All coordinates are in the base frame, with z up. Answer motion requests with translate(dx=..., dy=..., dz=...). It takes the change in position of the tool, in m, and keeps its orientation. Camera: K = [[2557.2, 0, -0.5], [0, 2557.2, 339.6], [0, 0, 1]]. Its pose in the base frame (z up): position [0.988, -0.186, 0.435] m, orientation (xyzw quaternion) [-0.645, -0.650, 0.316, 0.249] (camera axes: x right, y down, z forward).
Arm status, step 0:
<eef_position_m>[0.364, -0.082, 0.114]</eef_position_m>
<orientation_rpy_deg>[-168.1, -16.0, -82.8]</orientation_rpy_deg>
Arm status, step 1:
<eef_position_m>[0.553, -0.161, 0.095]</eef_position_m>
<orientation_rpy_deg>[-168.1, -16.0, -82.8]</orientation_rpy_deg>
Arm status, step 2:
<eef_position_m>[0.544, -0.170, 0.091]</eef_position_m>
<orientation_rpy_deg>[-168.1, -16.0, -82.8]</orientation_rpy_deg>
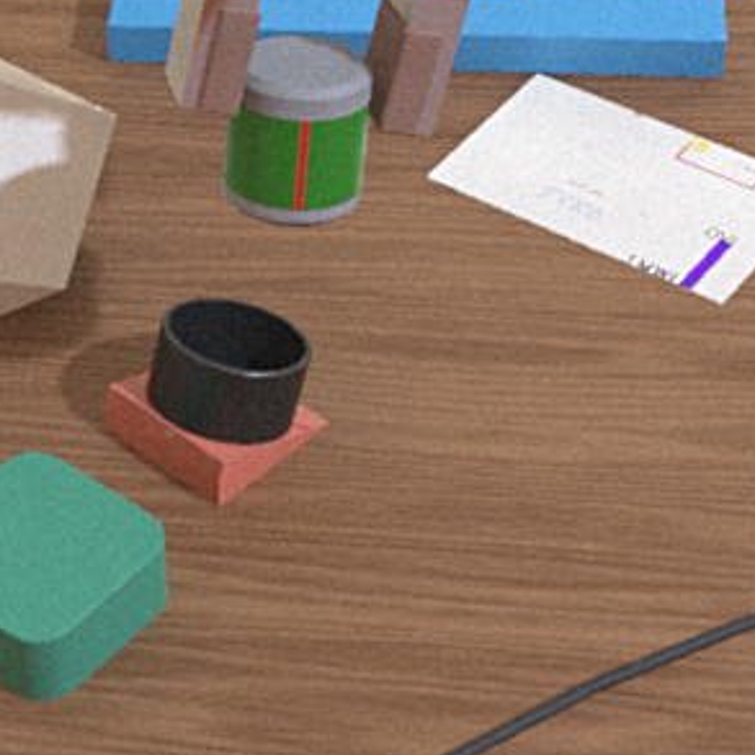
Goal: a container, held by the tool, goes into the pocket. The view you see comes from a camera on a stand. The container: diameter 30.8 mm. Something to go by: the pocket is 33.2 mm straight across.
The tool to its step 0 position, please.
translate(dx=-0.180, dy=0.088, dz=0.023)
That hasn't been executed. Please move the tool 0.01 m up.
translate(dx=0.000, dy=0.000, dz=0.010)
